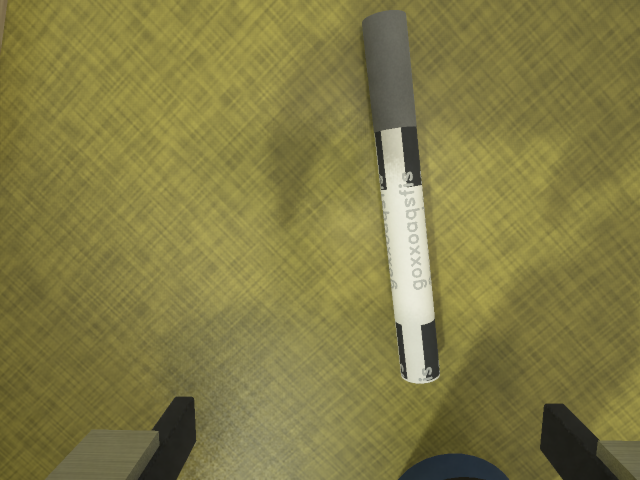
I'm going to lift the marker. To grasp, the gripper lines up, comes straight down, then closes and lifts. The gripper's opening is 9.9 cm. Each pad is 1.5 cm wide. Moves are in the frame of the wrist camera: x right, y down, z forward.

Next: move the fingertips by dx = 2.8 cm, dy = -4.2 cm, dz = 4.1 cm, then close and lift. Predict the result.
It slips out of the fingers as they lift.

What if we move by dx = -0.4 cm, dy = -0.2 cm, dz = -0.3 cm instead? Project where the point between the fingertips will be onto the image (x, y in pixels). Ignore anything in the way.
(352, 416)

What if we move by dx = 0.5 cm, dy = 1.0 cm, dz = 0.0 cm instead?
(383, 454)

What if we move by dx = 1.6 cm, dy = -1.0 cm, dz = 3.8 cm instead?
(395, 351)

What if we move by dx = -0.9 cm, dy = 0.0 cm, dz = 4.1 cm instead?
(329, 375)

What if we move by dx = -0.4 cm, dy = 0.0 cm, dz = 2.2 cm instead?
(348, 392)

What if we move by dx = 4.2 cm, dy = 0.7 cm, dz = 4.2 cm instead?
(461, 391)

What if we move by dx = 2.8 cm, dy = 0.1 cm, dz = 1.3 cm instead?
(449, 406)
